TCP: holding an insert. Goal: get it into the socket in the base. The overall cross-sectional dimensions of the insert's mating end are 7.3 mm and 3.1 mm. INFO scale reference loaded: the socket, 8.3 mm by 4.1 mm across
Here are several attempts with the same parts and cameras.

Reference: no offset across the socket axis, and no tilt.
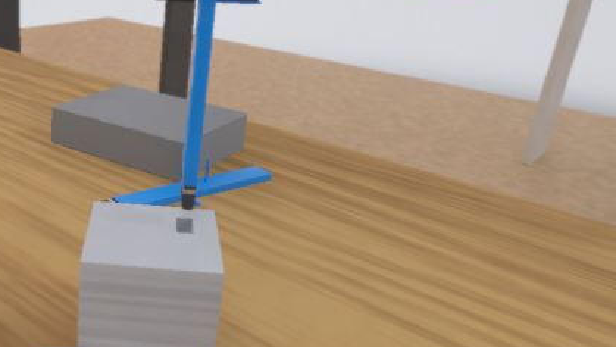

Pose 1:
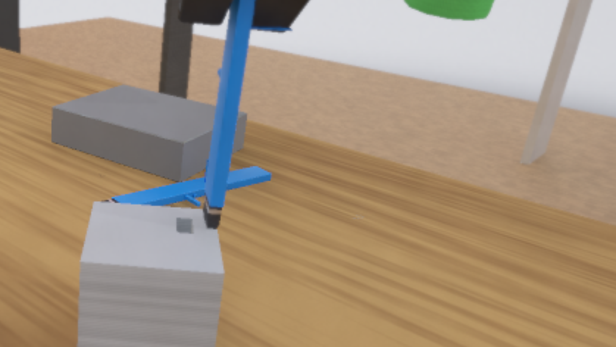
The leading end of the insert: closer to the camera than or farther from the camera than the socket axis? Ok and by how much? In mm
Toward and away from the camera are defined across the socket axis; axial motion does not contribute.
farther, 2 mm
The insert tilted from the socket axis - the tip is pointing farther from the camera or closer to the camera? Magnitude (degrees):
farther, 1.8 degrees

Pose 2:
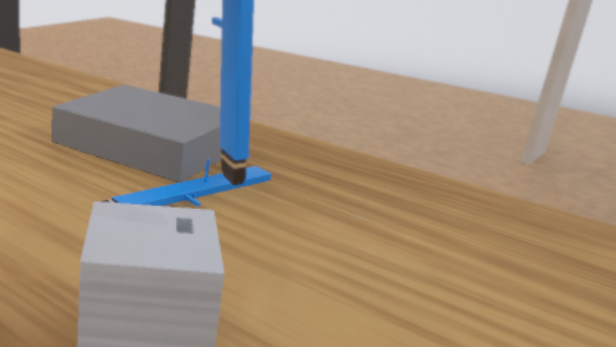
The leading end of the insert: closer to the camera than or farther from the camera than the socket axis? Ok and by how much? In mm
closer, 1 mm
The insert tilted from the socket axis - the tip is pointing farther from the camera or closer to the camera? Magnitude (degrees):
farther, 1.6 degrees

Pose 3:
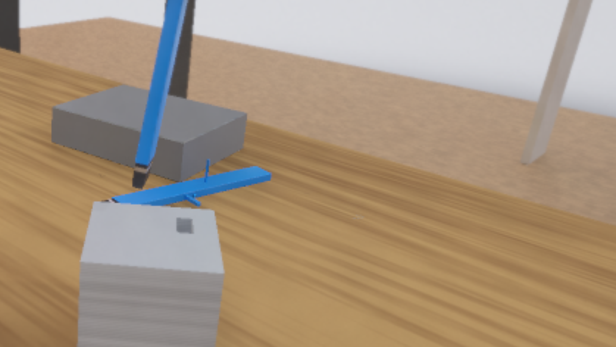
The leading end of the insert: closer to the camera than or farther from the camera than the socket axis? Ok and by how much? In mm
farther, 5 mm
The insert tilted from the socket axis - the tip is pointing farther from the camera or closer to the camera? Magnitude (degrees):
closer, 3.3 degrees

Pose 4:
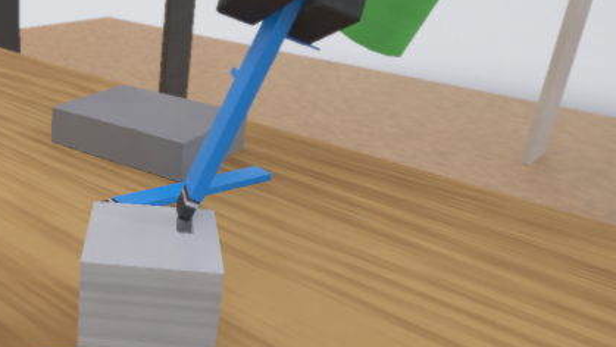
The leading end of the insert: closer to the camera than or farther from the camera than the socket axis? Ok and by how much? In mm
farther, 1 mm
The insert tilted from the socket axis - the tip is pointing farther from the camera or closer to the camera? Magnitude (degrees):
0.0 degrees

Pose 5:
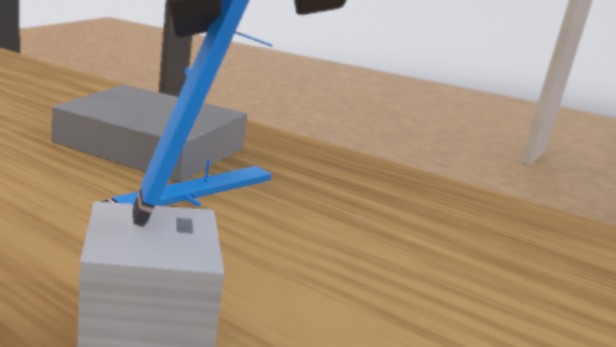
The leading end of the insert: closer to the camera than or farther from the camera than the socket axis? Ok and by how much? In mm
closer, 6 mm

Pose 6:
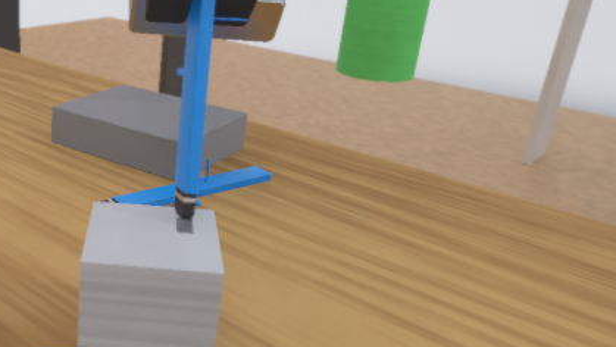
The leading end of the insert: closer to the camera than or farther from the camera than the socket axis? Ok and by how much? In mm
farther, 4 mm
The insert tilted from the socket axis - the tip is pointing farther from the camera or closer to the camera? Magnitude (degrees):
closer, 10.2 degrees

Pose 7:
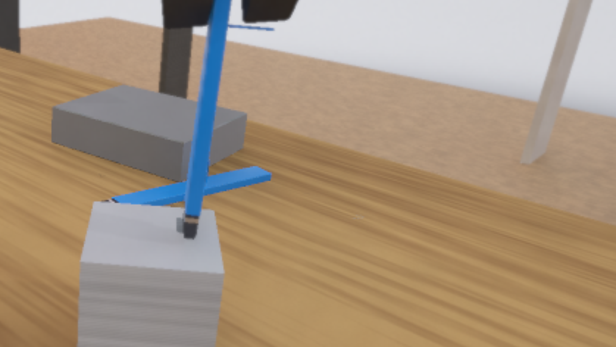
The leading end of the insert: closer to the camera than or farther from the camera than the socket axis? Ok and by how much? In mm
closer, 8 mm
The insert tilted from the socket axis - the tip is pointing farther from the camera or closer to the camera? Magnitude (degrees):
0.0 degrees
